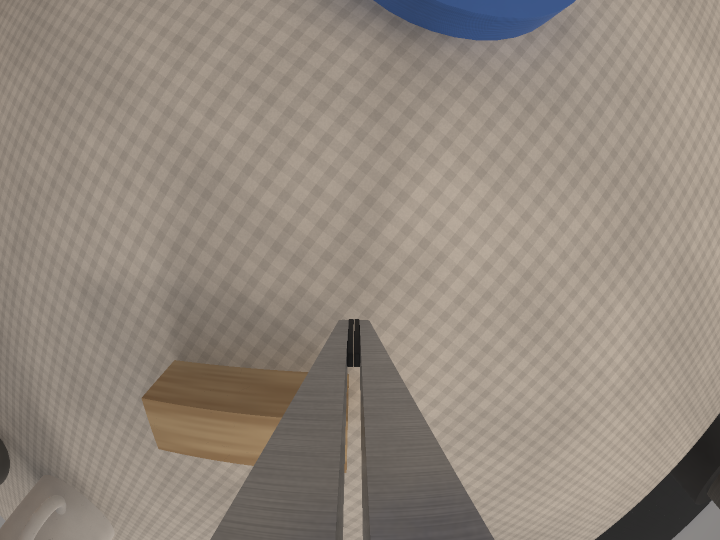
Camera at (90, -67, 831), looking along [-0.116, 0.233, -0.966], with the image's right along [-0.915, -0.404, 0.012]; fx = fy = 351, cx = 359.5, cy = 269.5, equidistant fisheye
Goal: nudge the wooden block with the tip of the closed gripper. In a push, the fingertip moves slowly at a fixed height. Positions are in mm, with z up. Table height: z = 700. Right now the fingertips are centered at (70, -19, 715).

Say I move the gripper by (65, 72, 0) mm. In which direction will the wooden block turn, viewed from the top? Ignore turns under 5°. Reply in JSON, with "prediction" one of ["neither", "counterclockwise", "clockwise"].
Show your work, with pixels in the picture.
The push goes from (354, 325) to (161, 397).
In the picture, it goes mostly left.
The center of mass is at (250, 415).
The push's line passes above the center of mass.
Pushing left, above the center of mass, turns it counterclockwise.
Answer: {"prediction": "counterclockwise"}

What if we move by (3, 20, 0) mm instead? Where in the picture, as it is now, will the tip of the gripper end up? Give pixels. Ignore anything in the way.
(324, 365)

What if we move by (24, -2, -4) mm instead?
(296, 292)

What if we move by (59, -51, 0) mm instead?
(255, 125)

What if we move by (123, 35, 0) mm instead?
(71, 277)

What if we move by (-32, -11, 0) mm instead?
(444, 331)
